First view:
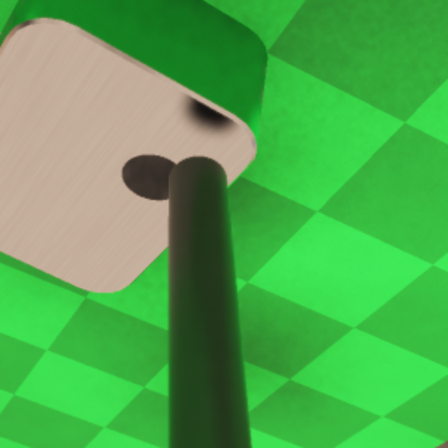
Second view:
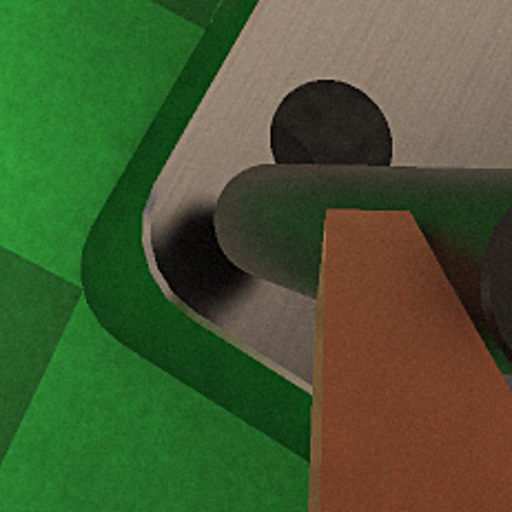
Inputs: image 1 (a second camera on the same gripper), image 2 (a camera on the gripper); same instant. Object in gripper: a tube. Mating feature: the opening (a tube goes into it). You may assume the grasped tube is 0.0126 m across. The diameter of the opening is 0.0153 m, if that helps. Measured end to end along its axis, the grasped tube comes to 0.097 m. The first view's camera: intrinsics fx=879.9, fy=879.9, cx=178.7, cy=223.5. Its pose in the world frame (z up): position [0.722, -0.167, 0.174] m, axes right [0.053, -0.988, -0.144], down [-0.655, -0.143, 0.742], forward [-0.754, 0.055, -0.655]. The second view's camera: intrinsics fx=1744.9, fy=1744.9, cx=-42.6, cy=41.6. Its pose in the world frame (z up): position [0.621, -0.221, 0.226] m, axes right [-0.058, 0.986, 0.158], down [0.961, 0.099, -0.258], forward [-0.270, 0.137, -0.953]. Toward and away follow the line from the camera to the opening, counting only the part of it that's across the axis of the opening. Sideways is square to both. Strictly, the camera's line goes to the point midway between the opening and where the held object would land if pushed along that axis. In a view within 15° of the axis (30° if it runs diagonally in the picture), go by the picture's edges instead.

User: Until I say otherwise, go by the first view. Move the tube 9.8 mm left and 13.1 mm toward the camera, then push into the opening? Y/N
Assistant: No. That move goes the wrong way. Tilt the tube's back end 6.8° left and 12.7° away from the camera, pivoting on its leading end. Shift the tube 9.8 mm left and 13.1 mm away from the camera. Then guide it straight in.
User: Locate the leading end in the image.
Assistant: (197, 180)
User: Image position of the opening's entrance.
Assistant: (153, 178)
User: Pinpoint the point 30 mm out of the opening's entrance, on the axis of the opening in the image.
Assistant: (130, 278)
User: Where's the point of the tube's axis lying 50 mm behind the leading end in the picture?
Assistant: (205, 347)
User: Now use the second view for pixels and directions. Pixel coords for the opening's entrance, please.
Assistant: (331, 141)
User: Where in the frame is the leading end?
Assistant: (271, 220)
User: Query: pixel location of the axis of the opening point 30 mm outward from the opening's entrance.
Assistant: (437, 82)
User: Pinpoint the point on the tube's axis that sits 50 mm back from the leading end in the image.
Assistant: (383, 243)
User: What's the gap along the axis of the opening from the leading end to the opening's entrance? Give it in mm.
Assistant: 10.6 mm
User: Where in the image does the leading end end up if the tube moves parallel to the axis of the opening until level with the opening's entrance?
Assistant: (241, 235)
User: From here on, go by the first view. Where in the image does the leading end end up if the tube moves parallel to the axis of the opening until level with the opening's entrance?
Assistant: (204, 147)
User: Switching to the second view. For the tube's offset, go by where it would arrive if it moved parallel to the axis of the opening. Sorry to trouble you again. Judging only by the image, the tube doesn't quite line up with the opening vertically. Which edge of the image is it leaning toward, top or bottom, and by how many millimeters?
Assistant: Bottom, 4.7 mm
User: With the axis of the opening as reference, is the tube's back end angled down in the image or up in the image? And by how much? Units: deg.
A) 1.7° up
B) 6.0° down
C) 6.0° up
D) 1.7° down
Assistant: B
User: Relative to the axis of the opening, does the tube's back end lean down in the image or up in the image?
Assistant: down
